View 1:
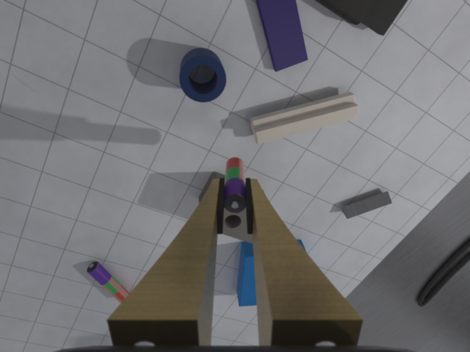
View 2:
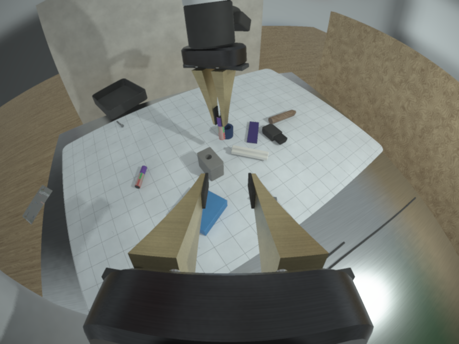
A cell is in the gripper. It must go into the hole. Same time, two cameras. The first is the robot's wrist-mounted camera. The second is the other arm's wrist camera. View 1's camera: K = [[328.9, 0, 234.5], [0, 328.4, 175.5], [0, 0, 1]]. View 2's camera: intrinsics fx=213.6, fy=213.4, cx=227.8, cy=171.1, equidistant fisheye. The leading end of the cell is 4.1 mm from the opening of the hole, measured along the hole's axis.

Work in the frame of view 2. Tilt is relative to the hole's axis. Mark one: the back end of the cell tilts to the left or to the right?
left

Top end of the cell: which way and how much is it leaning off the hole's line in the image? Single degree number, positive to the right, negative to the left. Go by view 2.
-3°

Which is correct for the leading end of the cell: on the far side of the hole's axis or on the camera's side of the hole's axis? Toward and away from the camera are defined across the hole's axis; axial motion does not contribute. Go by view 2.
Far side

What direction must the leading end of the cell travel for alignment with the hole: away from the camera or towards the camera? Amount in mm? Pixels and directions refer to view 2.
Towards, 36.8 mm

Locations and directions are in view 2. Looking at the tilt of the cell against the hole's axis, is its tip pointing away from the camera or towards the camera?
Towards

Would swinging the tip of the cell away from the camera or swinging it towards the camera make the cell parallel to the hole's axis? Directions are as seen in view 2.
Away

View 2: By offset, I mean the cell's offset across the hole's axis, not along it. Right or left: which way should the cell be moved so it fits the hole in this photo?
left
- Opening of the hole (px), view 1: (232, 221)
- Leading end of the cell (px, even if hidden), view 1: (234, 165)
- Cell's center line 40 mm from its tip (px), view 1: (234, 199)
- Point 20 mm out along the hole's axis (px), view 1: (236, 242)
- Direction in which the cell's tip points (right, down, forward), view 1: [0.00, -0.43, 0.90]
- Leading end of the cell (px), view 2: (222, 138)
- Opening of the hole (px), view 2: (208, 156)
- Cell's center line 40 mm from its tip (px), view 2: (219, 118)
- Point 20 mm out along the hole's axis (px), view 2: (207, 148)
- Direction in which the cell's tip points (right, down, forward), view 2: [0.07, 0.73, 0.68]
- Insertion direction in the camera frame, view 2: [0.01, 0.62, 0.78]
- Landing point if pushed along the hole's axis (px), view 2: (222, 140)
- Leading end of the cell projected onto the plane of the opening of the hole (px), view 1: (234, 162)
